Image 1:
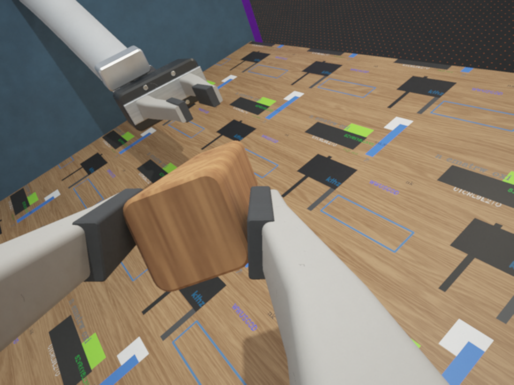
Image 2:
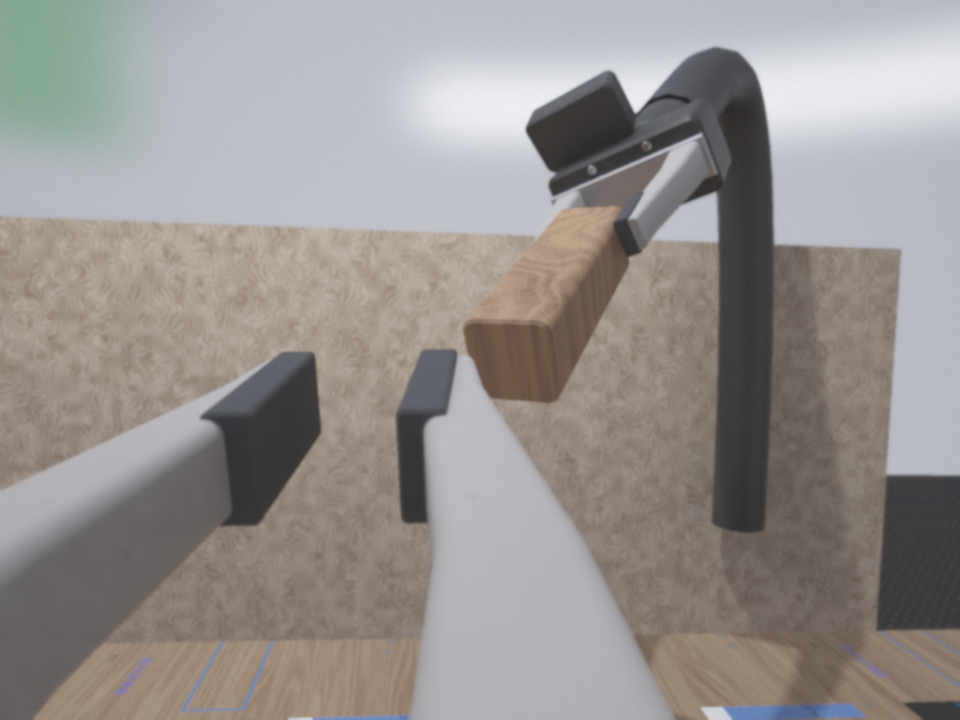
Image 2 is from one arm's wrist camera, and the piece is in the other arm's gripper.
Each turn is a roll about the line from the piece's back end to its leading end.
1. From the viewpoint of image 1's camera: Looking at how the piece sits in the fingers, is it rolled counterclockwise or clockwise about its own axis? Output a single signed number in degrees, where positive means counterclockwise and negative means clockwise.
19
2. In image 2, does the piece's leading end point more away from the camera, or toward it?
toward
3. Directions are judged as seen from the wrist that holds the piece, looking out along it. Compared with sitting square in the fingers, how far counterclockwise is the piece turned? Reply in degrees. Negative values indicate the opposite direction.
19
